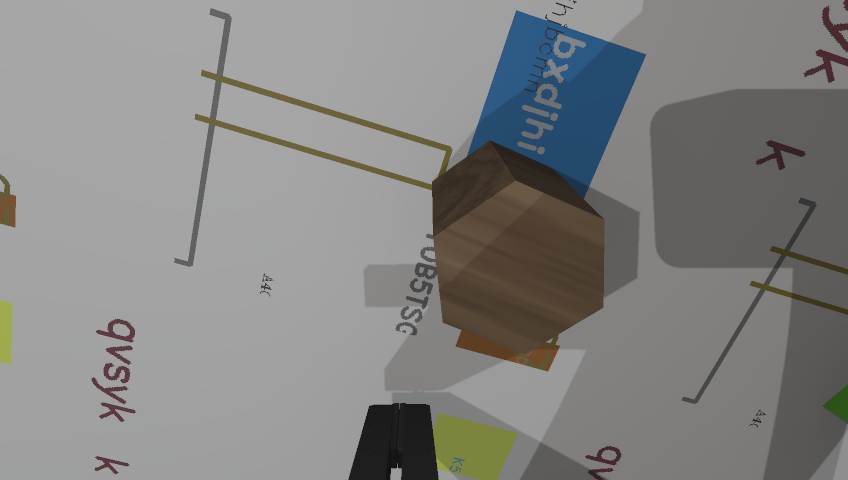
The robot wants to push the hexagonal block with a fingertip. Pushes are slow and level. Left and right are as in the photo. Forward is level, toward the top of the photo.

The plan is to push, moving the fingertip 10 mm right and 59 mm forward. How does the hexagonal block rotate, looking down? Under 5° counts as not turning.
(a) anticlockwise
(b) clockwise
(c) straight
b

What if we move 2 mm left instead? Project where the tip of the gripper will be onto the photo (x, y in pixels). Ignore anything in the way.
(394, 412)

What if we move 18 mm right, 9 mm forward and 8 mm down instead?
(460, 371)
